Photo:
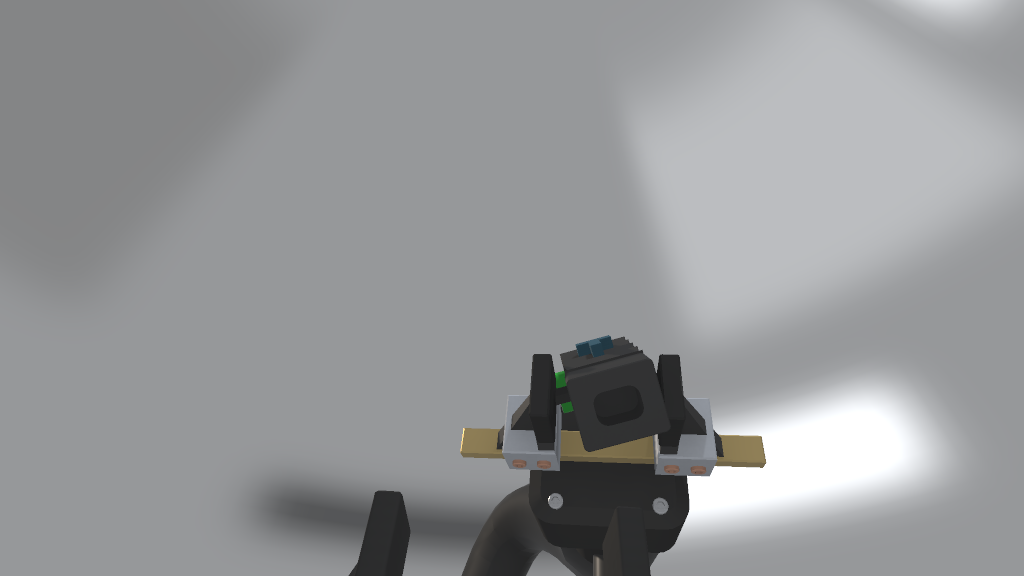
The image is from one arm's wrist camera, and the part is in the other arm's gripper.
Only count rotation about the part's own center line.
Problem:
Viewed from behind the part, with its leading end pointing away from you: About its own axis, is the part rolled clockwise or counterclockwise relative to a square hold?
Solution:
clockwise
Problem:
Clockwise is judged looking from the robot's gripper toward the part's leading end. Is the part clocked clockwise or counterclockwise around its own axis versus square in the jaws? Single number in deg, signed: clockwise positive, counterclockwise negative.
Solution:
14.6
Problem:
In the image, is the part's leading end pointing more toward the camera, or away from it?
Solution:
toward
